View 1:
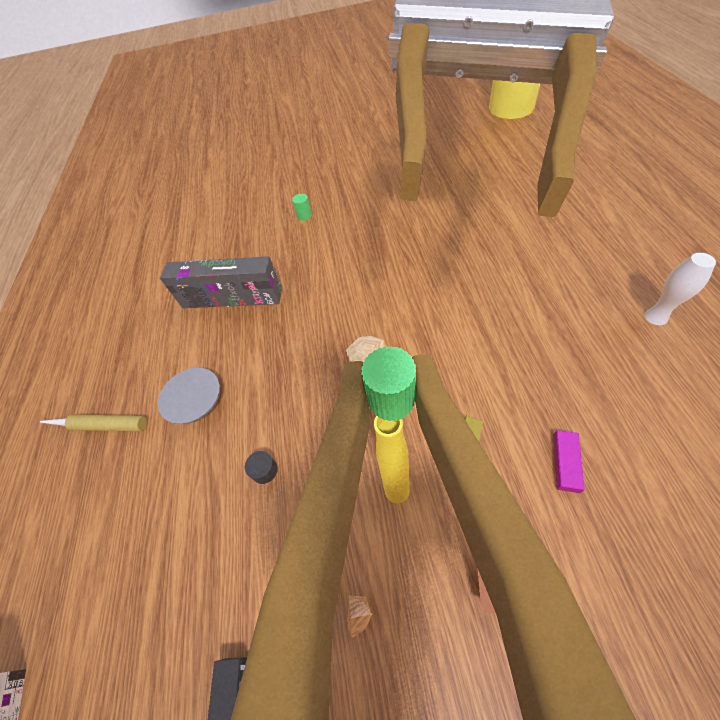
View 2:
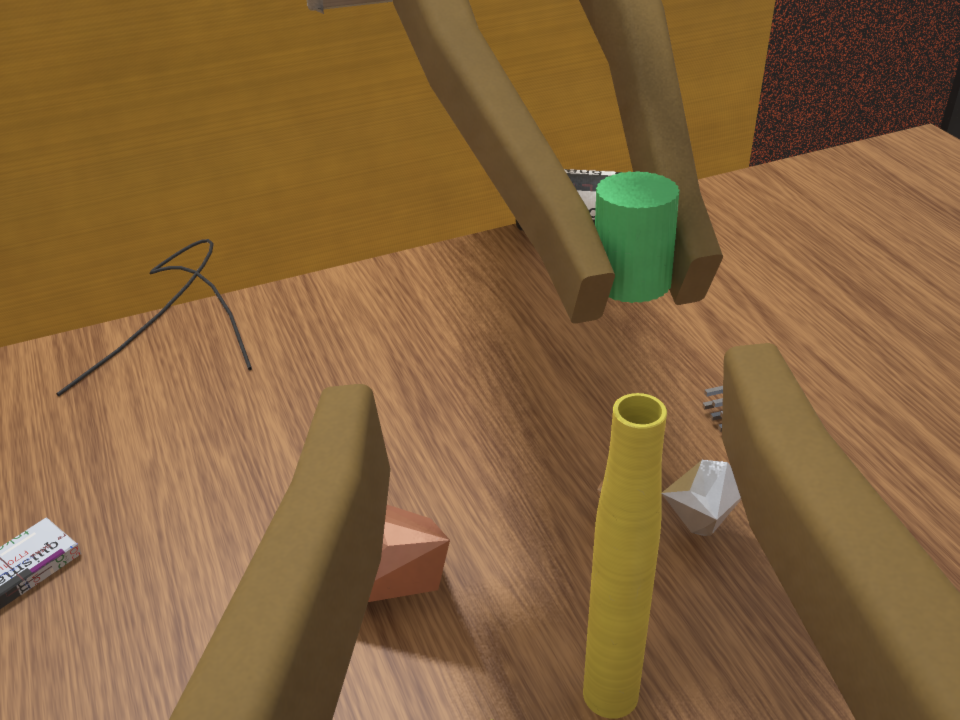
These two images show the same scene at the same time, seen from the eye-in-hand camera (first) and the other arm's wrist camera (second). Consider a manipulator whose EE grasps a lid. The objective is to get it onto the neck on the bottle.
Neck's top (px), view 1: [388, 422]
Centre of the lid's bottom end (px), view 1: [391, 398]
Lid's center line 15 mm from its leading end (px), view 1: [389, 382]
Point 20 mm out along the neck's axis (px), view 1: [385, 405]
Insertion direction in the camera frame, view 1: [0.11, 0.54, 0.83]
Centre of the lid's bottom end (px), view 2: [631, 282]
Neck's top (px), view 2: [640, 409]
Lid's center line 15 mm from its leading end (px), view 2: [635, 229]
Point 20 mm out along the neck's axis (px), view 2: [645, 351]
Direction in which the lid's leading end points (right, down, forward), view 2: [0.04, 0.81, 0.58]
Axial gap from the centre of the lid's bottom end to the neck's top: 38.4 mm
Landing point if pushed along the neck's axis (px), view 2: [621, 397]
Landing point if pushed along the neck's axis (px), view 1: [394, 433]
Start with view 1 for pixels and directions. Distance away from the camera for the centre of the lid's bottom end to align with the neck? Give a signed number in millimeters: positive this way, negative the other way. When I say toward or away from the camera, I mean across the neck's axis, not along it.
+6.2
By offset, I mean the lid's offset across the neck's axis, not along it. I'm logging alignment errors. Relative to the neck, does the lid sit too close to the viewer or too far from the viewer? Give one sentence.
It sits too close to the viewer.
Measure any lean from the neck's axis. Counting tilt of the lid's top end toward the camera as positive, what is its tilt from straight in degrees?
2.9°
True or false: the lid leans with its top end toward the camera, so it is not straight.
True
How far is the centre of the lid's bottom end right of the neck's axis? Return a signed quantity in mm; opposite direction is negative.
+2.7
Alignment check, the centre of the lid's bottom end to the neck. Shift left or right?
Left
